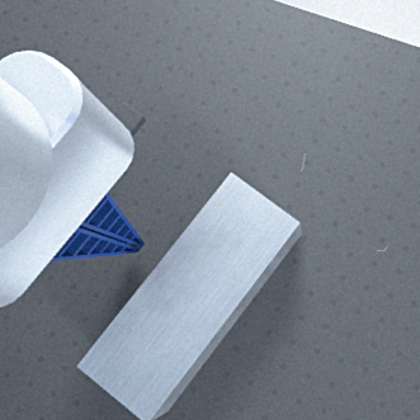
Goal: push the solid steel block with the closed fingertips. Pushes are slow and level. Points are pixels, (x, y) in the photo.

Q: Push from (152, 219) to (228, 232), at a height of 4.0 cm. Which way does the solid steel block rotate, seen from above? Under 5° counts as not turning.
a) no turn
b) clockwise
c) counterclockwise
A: b
